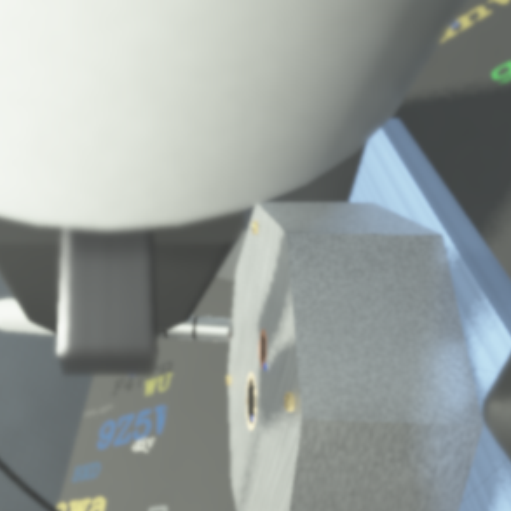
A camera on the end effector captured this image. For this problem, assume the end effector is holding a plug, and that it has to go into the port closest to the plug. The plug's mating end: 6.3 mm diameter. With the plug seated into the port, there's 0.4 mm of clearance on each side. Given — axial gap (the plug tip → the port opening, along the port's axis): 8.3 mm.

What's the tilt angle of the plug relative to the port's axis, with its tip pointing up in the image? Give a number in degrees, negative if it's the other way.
-2.9
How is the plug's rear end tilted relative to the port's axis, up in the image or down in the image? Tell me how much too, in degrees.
2.9° up
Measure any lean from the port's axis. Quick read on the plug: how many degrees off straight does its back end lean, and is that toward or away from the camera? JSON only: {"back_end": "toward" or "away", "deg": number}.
{"back_end": "away", "deg": 10.9}
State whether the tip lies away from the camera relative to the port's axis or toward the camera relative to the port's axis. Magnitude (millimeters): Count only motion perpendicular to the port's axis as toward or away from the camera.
Hard to tell from this view: somewhere between 10.0 mm toward and 1.0 mm away. I'd look again from closer, or from another side.
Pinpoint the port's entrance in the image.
(262, 348)
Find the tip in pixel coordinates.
(232, 330)
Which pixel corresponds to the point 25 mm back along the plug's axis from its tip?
(138, 324)
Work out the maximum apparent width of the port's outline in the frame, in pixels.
27
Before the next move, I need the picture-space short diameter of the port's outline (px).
5
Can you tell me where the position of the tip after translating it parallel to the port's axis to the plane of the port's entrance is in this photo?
(265, 331)
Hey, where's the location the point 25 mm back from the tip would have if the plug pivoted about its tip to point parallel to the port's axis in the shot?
(136, 328)
